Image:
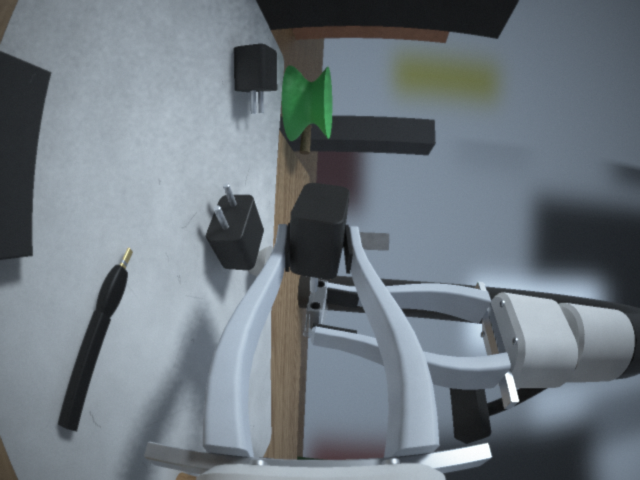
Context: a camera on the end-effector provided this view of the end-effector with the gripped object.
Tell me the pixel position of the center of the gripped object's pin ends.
[316, 279]
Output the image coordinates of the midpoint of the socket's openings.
[317, 294]
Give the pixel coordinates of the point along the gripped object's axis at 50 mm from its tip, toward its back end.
[321, 205]
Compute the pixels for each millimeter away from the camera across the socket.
1.2
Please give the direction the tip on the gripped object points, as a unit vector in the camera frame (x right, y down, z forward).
[-0.06, 0.82, 0.58]
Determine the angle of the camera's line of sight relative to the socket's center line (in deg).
46 degrees
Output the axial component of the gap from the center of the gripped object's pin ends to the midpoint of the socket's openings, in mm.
7.4 mm
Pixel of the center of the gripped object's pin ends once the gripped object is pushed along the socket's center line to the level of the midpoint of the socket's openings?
[315, 288]
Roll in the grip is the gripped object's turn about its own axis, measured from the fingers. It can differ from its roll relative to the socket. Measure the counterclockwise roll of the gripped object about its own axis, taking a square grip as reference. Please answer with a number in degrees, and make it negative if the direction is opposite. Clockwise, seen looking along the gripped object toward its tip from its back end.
-11
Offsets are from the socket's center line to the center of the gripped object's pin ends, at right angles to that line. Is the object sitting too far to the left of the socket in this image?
Yes
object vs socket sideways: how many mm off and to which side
1.3 mm, left
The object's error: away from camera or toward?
Away from the camera.
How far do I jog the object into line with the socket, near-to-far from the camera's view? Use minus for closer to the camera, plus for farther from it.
-4.9 mm
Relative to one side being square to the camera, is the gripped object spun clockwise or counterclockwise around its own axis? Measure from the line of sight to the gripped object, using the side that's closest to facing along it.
Clockwise
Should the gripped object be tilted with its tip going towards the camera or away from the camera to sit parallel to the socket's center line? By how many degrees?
Towards, 1 degree
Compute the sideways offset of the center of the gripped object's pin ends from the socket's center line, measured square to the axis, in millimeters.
5.1 mm
